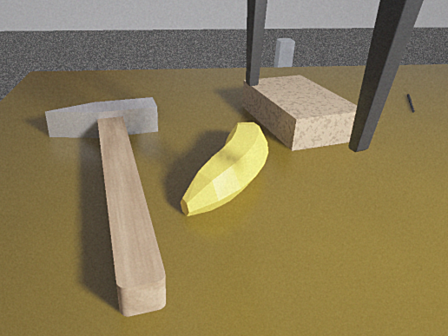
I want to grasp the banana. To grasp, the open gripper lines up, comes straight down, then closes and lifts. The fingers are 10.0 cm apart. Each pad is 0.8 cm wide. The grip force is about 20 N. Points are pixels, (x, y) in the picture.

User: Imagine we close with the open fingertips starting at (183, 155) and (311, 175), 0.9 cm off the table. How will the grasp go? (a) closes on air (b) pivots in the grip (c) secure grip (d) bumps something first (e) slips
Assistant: c
